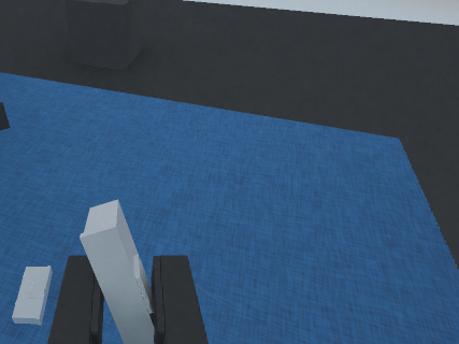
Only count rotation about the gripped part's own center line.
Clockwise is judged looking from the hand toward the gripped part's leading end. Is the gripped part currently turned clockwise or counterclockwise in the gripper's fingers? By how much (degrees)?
counterclockwise, 18°

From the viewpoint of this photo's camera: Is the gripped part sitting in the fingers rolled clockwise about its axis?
no
